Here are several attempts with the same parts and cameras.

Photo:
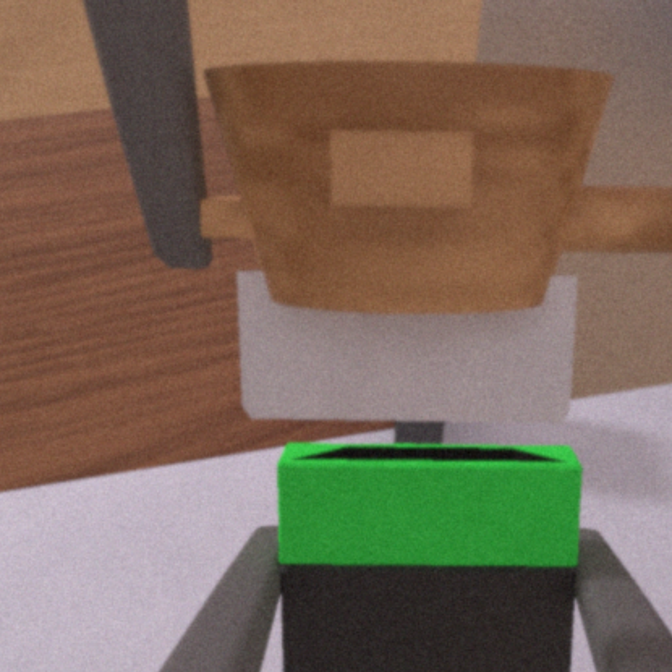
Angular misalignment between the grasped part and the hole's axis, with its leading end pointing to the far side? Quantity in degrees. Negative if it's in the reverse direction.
0
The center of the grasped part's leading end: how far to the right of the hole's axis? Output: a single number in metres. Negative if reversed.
-0.0028
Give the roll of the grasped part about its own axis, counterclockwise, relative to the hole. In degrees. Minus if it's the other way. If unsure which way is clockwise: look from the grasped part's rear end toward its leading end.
-1
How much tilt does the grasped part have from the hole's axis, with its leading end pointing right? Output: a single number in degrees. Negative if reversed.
0
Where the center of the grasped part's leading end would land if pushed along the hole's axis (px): [406, 502]
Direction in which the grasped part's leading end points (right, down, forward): [-0.01, 0.97, 0.24]
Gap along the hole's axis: 0.0105 m

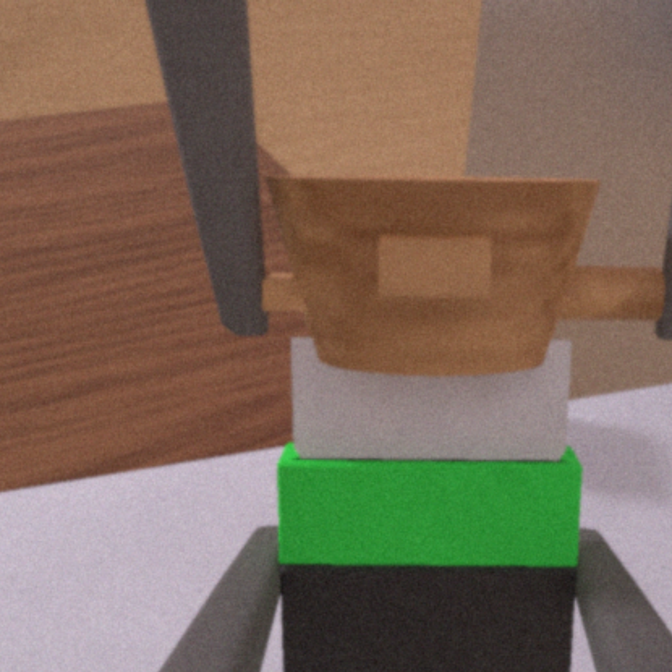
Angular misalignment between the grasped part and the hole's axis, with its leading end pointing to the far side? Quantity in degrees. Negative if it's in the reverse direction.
0
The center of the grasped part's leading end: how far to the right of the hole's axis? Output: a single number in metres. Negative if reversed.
0.0000
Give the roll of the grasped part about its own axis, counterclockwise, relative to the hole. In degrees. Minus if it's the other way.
0
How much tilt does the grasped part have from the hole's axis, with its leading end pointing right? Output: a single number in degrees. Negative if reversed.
0
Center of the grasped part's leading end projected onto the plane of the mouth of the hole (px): [429, 453]
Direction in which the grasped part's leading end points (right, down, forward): [-0.01, 0.97, 0.24]
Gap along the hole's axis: 0.0002 m

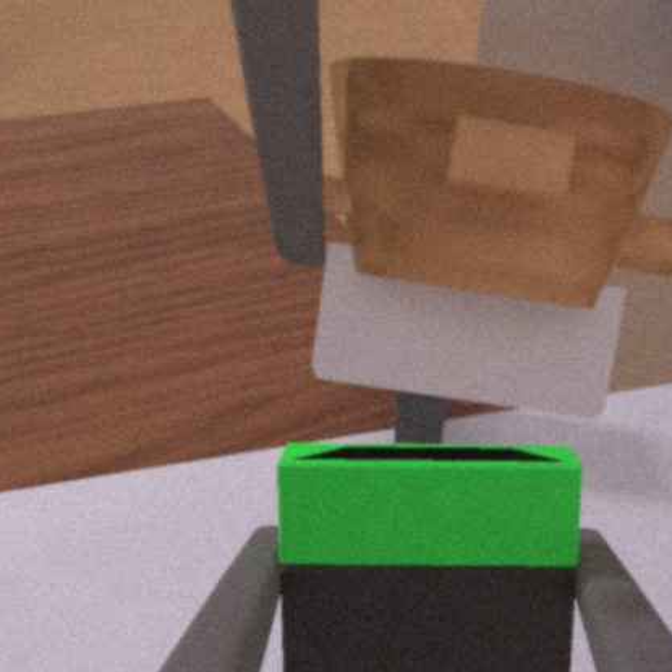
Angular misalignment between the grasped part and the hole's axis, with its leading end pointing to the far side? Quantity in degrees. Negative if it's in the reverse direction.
-7
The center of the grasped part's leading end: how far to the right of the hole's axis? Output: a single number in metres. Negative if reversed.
0.0032
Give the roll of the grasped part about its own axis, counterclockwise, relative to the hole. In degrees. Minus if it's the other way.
1
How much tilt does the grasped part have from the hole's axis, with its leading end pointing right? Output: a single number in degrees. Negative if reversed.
-8
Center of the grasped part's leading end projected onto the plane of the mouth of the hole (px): [454, 473]
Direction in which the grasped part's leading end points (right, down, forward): [-0.15, 0.98, 0.12]
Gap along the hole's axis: 0.0101 m

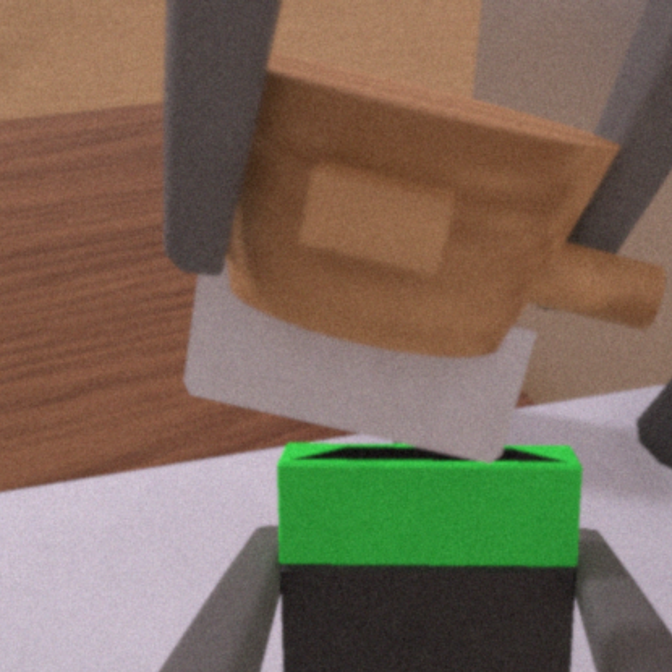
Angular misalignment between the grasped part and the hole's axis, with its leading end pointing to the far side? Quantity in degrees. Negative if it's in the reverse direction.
9
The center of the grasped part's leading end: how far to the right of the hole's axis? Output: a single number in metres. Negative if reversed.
-0.0103
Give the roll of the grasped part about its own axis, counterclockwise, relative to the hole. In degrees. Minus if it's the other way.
-2
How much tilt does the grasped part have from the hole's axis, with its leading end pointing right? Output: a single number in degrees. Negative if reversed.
-12
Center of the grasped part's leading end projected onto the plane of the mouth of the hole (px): [345, 499]
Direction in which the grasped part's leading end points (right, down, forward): [-0.22, 0.90, 0.37]
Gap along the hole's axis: 0.0096 m

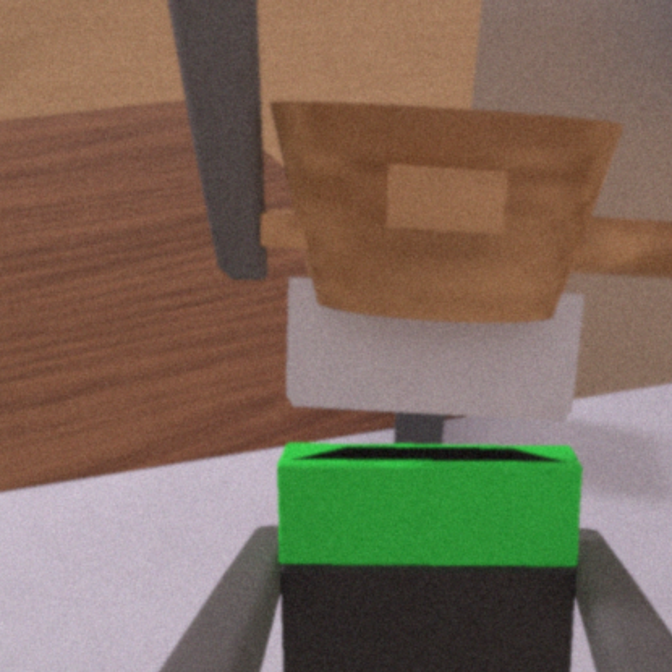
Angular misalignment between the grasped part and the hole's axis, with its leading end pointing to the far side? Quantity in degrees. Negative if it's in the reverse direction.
0
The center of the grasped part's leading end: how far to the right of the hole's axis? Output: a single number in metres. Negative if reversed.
-0.0002
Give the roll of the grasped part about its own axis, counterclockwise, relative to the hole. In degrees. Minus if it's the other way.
0
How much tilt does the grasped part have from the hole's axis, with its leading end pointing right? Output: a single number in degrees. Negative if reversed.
-3
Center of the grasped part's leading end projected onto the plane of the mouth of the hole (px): [428, 463]
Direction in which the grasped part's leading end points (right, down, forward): [-0.06, 0.97, 0.24]
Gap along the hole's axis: 0.0075 m

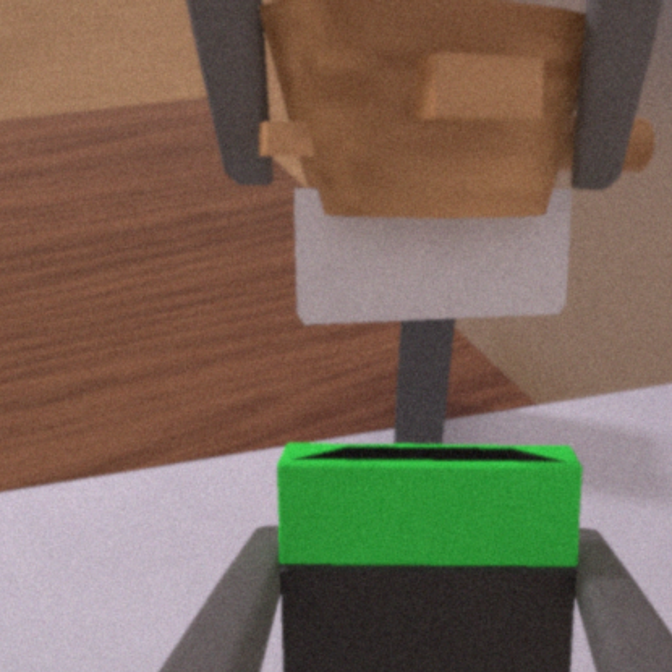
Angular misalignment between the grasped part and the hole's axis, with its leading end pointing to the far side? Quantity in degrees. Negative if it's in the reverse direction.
0
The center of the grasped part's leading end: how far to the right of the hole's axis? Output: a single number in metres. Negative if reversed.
-0.0001
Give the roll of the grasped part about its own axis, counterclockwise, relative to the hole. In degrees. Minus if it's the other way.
17
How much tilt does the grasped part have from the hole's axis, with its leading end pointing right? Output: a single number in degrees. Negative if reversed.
0
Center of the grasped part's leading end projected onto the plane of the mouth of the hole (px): [429, 453]
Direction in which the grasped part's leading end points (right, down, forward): [-0.01, 0.97, 0.24]
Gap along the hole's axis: 0.0186 m

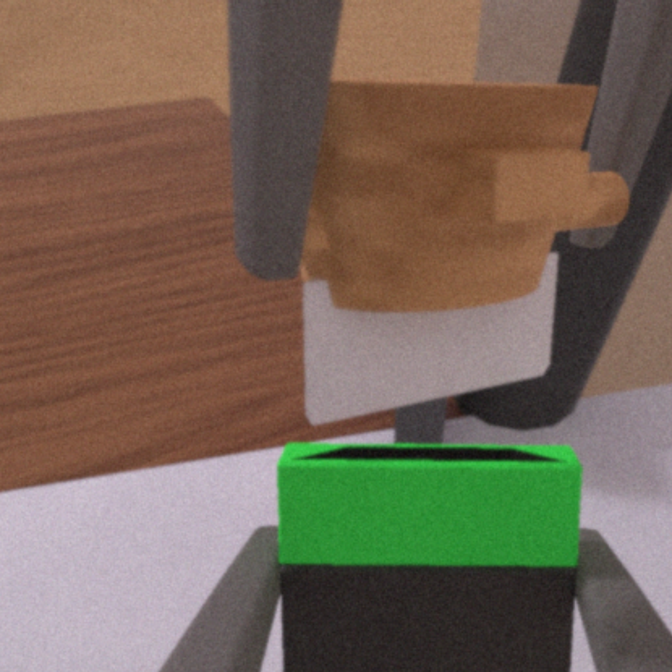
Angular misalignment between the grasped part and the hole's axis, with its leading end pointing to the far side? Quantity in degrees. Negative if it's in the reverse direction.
5
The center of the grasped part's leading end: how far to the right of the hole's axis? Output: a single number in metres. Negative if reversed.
-0.0007
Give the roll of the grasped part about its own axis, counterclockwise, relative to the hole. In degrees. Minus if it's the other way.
35
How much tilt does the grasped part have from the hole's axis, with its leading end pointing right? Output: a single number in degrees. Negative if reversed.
-1
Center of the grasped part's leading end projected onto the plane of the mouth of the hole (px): [424, 474]
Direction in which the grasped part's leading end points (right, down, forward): [-0.03, 0.94, 0.33]
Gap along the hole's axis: 0.0106 m

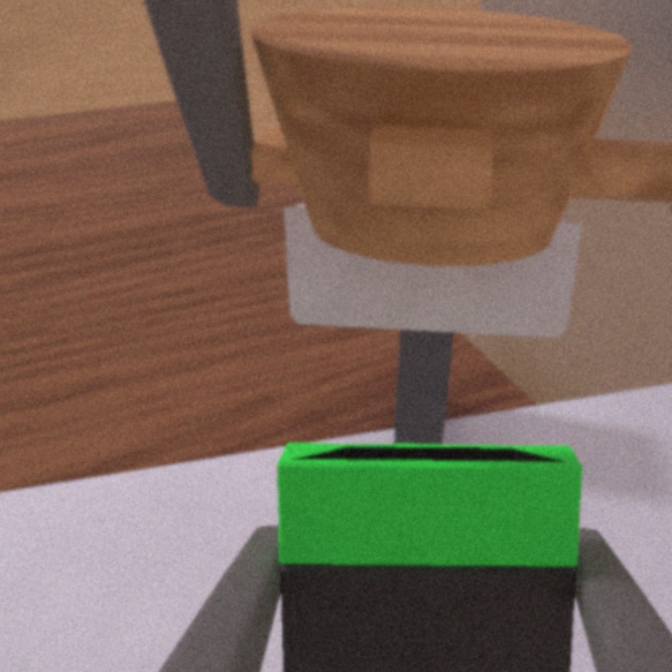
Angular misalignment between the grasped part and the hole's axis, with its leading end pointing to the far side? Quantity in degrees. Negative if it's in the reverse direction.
20
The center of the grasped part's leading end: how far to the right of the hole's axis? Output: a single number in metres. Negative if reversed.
-0.0004
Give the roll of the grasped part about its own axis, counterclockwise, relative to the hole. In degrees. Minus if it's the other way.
-3
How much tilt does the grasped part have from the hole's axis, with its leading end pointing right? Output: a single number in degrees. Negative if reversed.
-1
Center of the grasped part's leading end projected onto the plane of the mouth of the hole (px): [426, 448]
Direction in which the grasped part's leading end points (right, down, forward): [-0.03, 0.83, 0.56]
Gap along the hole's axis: 0.0175 m
